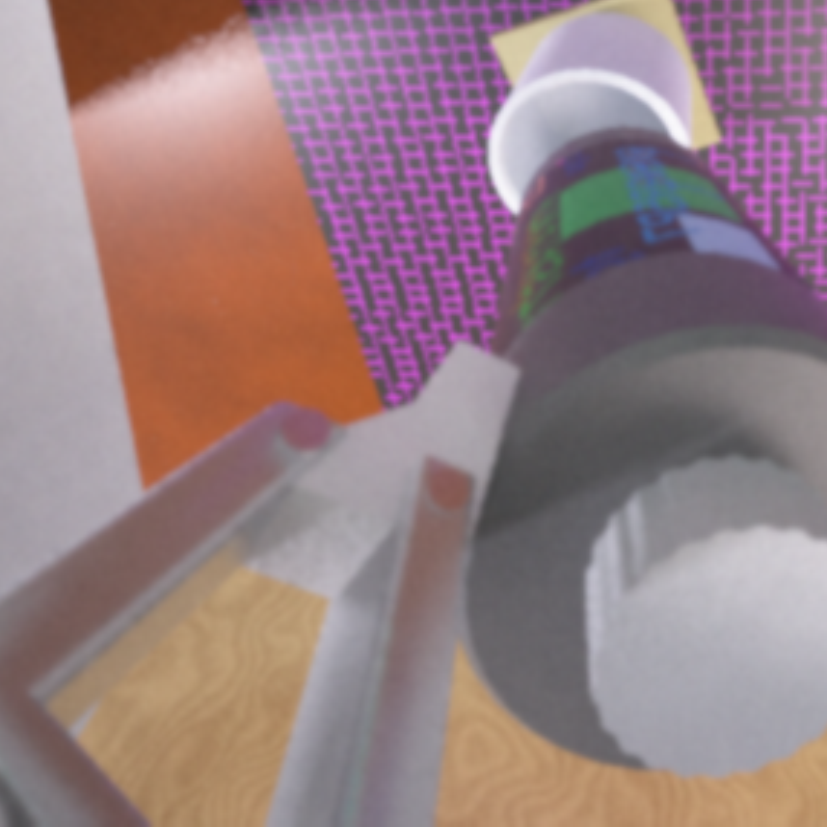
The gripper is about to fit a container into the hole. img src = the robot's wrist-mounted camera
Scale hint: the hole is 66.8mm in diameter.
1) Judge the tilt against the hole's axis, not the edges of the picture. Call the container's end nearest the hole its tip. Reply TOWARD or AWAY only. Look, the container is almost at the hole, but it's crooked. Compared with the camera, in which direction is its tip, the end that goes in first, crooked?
AWAY

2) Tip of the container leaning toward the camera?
No

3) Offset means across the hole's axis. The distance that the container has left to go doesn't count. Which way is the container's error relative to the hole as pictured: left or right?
Right

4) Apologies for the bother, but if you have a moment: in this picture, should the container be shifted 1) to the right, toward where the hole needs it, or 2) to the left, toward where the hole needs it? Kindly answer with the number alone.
2

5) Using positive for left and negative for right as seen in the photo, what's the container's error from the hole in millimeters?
-15.5 mm

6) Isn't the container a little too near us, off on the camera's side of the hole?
Yes

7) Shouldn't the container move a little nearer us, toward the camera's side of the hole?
No

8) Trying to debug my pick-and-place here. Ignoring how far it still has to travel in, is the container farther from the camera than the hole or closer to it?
Closer

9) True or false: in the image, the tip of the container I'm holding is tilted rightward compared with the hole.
False

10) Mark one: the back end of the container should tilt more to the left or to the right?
left
